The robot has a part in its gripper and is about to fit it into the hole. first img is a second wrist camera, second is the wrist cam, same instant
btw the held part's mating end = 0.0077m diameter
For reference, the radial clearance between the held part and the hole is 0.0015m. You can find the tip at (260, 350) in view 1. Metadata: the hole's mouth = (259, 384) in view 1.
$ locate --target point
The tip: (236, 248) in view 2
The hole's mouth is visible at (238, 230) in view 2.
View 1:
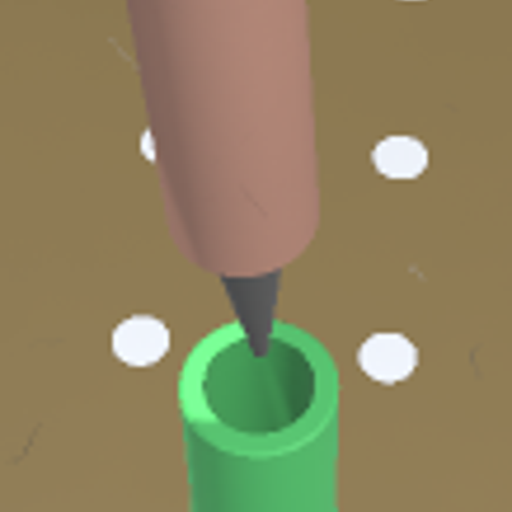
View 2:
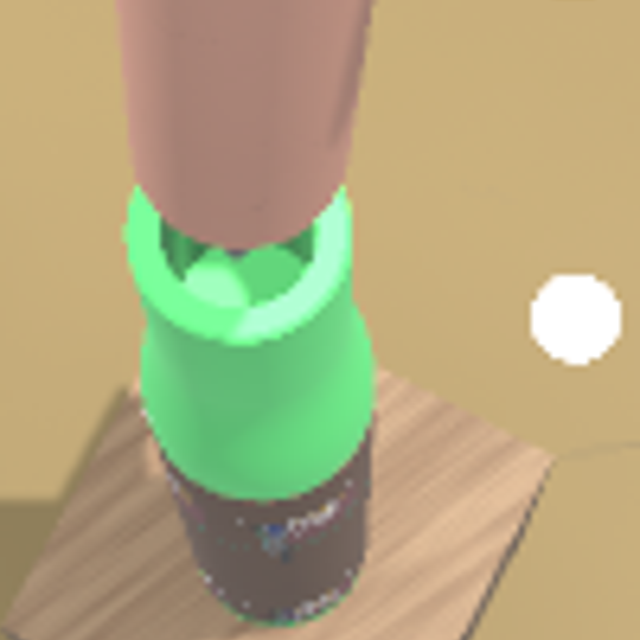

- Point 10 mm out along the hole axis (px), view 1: (256, 329)
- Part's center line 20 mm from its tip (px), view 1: (245, 230)
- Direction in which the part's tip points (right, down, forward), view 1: [0.03, 0.49, 0.87]
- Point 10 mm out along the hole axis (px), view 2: (233, 188)
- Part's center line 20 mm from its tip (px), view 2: (239, 156)
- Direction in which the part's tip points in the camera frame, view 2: [-0.09, 0.16, 0.98]
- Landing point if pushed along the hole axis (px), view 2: (238, 259)
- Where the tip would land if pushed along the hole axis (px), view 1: (261, 366)
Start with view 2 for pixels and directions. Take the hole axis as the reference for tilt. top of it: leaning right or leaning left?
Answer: right
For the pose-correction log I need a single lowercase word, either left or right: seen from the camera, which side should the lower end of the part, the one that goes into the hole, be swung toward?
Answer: right
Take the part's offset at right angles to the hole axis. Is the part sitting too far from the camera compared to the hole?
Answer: No
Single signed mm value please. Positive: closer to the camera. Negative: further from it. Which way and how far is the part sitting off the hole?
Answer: 2.0
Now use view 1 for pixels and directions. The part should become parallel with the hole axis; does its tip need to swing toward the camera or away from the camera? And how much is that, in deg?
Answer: 0 degrees
